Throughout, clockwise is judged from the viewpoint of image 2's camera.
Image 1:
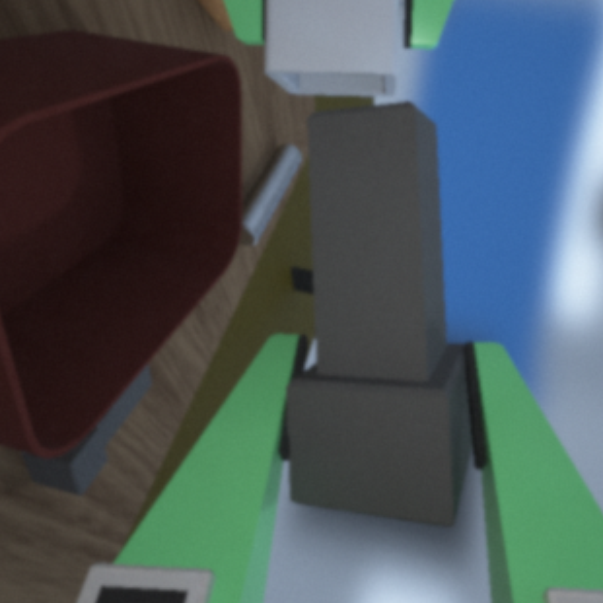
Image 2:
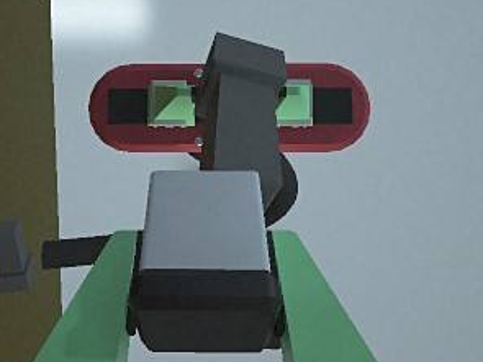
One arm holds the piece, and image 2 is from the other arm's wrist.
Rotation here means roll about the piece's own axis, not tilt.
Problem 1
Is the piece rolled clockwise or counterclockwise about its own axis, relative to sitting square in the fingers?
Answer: Clockwise
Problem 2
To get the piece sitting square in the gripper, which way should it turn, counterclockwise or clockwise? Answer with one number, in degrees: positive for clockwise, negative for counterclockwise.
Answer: -16.0
